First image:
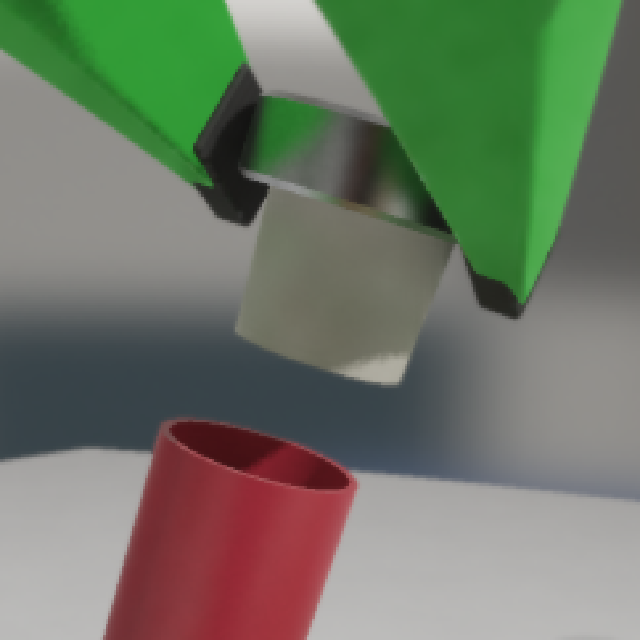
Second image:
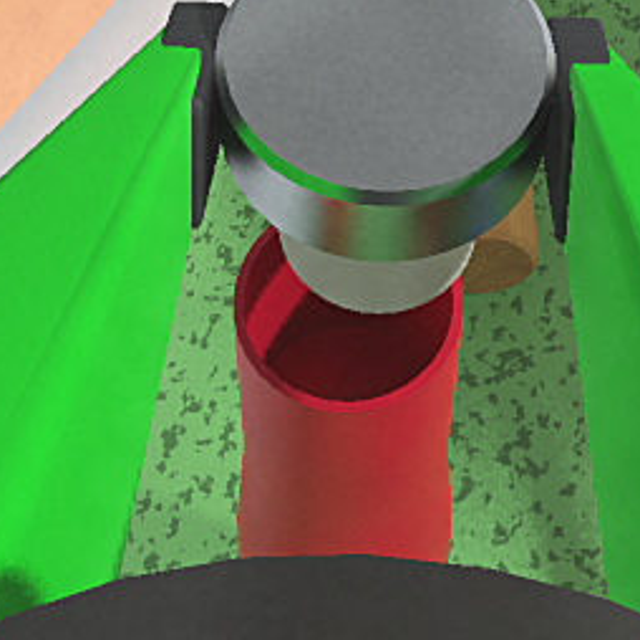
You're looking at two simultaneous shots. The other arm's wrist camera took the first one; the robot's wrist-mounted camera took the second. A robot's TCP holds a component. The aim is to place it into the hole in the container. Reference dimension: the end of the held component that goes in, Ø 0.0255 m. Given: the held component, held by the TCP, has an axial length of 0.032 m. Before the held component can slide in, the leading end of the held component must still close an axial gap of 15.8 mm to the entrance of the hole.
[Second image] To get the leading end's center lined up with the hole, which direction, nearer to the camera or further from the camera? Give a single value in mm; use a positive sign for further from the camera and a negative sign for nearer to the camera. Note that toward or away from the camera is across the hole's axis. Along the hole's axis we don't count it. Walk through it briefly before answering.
The second image: leading end at (377, 219), hole at (348, 297)
The first image: leading end at (317, 354), hole at (260, 454)
Let g be the gap along the axis, d the offset away from the second image's camera, and s the offset to the right in the second image
s ≈ 3.3 mm
In the second image it looks 8.7 mm out along the axis: 0.49 g + 0.87 d - 0.02 s = 8.7
In the first image it looks 15.3 mm out along the axis: 0.98 g + 0.2 d - 0.09 s = 15.3
Solving: g = 15.7 mm, d = 1.3 mm
Answer: -1.3
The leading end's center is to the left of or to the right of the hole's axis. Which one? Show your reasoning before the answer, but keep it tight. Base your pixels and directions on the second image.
Leading end at (377, 219), hole at (348, 297)
Gap along the axis ≈ 15.8 mm
Pushed straight in, it lands at (375, 289)
Its miss has a component of 26.3 px to the right
Scale that way ≈ 7.99 px/mm
Offset = 26.3 / 7.99 = 3.3 mm
Answer: Right
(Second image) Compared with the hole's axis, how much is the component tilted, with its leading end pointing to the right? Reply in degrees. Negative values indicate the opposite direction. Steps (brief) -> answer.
Leading end at (377, 219)
30 mm back along its center line: (385, 61)
If it were straight, that would be at (384, 59)
The difference has a component of 1.5 px to the right
At about 9.5 px/mm, that's 1.5 / 9.5 = 0.2 mm
Its rear end leans asin(0.2 / 30) = 0° that way
Answer: 0
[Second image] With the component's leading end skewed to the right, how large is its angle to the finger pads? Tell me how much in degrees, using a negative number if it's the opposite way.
0
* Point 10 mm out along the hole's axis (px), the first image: (281, 386)
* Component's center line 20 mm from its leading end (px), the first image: (362, 214)
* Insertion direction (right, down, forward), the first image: [-0.29, 0.90, 0.33]
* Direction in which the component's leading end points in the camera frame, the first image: [-0.29, 0.89, 0.34]
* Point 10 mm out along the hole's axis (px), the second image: (349, 253)
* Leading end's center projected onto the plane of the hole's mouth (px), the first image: (284, 461)
